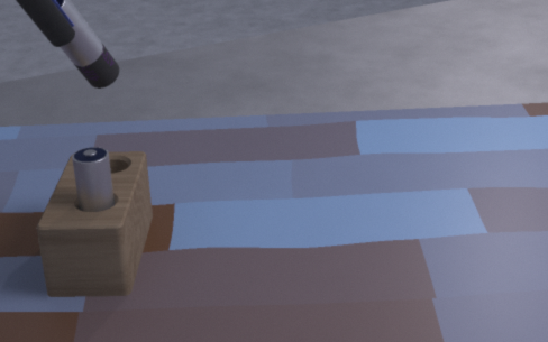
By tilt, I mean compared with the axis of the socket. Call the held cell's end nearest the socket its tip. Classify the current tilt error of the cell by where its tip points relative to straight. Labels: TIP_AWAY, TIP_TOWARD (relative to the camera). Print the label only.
TIP_AWAY
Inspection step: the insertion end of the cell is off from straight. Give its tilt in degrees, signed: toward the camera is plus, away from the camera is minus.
-31°
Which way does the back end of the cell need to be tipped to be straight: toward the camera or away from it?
The back end needs to be tipped away from the camera.
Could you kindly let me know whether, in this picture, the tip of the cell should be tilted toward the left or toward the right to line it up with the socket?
The tip should be tilted toward the left.
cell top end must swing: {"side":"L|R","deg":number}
{"side":"R","deg":20}
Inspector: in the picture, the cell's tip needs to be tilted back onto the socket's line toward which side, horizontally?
Left
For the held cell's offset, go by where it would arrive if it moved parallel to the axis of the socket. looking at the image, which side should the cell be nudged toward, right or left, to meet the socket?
left
